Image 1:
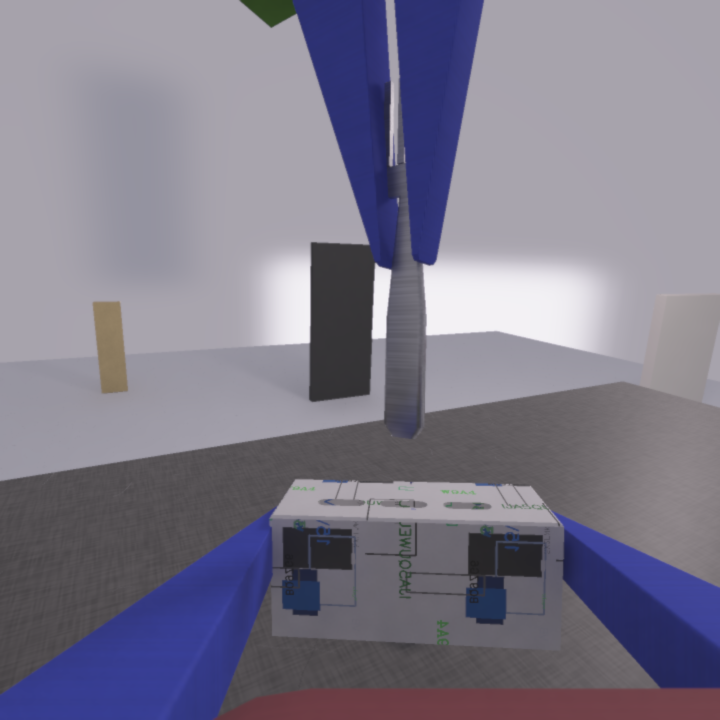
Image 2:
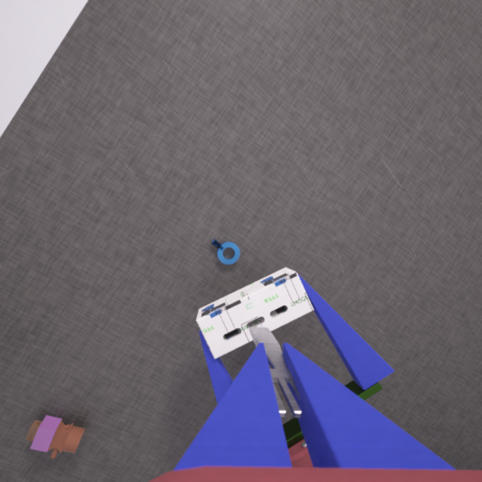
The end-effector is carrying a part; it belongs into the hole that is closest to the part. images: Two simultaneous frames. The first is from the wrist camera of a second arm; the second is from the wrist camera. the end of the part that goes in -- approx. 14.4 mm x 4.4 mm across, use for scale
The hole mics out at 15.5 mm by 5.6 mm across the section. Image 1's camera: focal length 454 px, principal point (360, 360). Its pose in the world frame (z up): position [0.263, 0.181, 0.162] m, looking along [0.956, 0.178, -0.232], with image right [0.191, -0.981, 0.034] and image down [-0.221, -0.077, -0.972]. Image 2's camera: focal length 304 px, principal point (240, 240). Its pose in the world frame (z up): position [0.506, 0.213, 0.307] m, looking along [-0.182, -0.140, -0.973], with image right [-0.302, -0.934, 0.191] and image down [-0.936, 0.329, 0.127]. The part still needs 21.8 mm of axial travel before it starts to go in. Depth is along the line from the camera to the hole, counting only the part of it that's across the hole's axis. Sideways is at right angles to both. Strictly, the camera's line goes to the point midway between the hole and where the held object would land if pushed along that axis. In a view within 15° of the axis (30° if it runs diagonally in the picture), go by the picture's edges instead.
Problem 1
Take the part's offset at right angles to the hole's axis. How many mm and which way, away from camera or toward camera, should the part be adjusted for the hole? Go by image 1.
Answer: 2 mm toward the camera.
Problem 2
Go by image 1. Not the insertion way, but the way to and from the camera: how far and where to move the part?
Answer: 2 mm closer to the camera
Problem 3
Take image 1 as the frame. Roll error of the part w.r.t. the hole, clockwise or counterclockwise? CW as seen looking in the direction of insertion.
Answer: clockwise
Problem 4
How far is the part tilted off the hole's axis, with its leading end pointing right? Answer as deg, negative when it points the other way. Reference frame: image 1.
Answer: -1
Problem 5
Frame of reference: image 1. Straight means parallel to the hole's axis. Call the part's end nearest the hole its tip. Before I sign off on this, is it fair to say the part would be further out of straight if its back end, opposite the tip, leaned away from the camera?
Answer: Yes
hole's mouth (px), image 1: (403, 504)
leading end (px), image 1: (403, 437)
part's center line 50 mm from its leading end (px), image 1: (406, 284)
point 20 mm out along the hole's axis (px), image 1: (403, 444)
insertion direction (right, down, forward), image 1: [0.01, 1.00, 0.08]
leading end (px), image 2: (258, 328)
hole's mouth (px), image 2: (255, 322)
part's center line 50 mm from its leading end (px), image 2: (270, 351)
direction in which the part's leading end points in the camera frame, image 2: [-0.08, 0.04, 1.00]
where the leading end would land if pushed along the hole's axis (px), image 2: (254, 320)
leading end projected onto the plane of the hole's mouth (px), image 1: (403, 501)
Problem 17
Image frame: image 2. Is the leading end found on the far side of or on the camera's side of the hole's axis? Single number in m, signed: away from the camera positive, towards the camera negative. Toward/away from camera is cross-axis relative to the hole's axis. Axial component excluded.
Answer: -0.002
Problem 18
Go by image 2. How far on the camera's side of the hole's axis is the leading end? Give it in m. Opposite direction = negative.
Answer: 0.002
